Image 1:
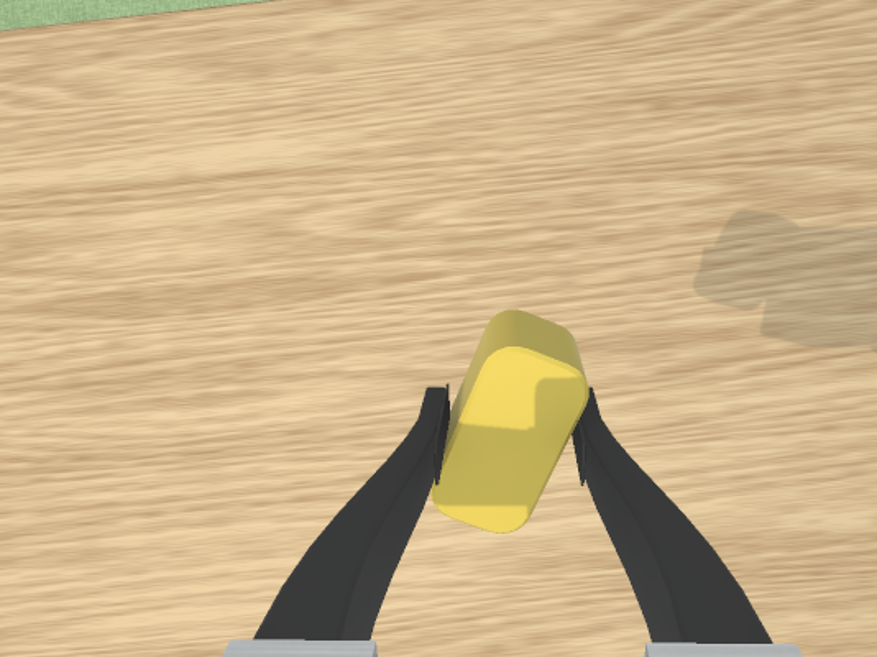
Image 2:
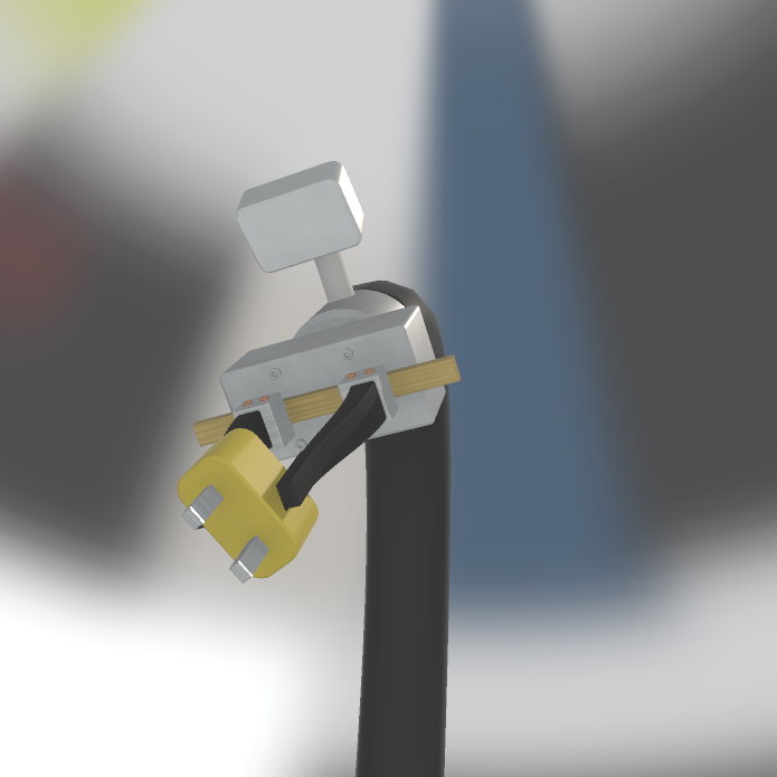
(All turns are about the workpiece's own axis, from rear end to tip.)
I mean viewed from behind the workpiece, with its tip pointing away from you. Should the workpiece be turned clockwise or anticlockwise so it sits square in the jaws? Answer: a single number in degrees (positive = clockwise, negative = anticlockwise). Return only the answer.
-23
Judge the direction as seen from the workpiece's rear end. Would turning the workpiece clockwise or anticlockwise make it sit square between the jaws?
Anticlockwise
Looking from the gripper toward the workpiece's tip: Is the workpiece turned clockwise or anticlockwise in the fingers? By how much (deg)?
Clockwise, 23°
